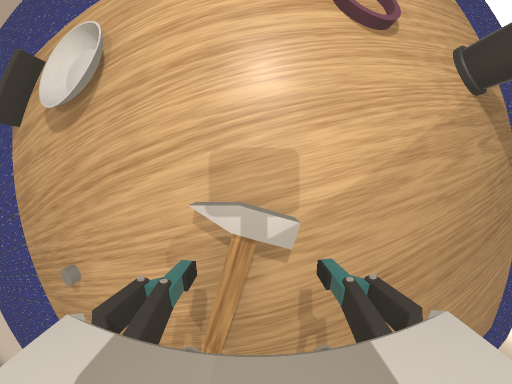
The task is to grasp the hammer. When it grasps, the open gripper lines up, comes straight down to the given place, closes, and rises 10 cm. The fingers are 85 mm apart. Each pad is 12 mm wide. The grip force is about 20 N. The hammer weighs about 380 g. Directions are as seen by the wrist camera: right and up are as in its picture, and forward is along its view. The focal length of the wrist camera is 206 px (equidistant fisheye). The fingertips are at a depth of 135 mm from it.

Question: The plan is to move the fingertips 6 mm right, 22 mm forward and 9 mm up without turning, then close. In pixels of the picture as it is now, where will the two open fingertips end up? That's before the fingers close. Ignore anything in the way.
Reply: (211, 248) and (317, 246)

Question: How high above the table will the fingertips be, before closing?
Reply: 33 mm

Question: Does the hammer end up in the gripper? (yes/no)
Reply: no

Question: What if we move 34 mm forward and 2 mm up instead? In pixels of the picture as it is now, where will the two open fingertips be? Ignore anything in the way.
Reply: (207, 252) and (305, 251)

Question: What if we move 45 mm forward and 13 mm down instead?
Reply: (211, 264) and (302, 263)

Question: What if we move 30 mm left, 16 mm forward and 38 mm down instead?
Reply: (172, 298) and (272, 303)

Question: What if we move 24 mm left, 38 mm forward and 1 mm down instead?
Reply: (183, 252) and (277, 254)

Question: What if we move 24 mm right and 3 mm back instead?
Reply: (229, 271) and (348, 265)

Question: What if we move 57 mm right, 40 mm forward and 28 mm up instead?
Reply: (273, 222) and (362, 218)

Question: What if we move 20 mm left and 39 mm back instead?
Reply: (145, 287) and (299, 294)

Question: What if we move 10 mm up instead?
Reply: (195, 254) and (317, 253)
